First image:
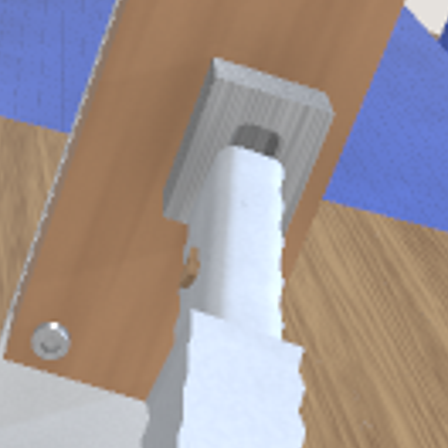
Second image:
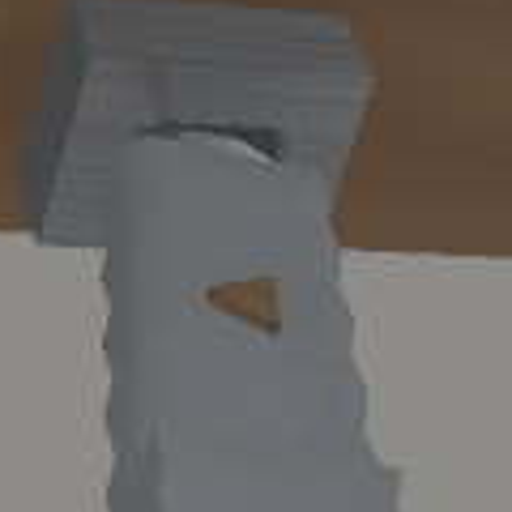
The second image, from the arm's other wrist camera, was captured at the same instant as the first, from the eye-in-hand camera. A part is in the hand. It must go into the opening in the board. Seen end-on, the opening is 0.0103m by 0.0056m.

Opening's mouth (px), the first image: (247, 166)
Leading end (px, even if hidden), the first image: (236, 167)
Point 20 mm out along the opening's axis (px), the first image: (261, 241)
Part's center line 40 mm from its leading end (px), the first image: (221, 404)
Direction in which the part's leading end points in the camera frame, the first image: [0.12, -0.46, 0.88]
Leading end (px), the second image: (209, 149)
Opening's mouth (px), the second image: (205, 161)
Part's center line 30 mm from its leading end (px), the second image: (240, 453)
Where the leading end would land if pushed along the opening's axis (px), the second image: (207, 144)
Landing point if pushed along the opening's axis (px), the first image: (236, 165)
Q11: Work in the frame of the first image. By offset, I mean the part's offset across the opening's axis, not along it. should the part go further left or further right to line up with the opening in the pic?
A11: further right
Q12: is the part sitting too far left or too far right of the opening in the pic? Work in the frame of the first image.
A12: too far left
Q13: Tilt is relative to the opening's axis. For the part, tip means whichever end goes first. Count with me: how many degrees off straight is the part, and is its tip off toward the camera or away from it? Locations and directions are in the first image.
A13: 10 degrees, toward the camera.
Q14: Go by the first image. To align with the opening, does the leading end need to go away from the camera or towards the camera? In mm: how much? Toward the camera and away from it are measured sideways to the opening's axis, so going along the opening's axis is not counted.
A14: Away, 0.5 mm
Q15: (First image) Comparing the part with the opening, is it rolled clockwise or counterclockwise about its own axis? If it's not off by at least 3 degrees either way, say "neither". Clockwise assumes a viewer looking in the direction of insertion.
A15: neither
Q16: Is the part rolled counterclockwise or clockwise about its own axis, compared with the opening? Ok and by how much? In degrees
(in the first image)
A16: Clockwise, 1 degree
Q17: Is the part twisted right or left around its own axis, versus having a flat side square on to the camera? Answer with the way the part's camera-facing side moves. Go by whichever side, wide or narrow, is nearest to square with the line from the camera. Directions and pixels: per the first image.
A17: Right
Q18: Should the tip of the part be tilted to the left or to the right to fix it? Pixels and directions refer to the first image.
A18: The tip should be tilted to the left.
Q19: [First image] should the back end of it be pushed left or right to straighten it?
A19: right
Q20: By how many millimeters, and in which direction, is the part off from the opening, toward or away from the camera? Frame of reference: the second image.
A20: 1.4 mm toward the camera
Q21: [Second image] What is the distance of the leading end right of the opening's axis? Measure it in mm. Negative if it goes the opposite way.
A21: 0.6
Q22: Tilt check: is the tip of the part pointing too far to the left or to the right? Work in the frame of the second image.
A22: right
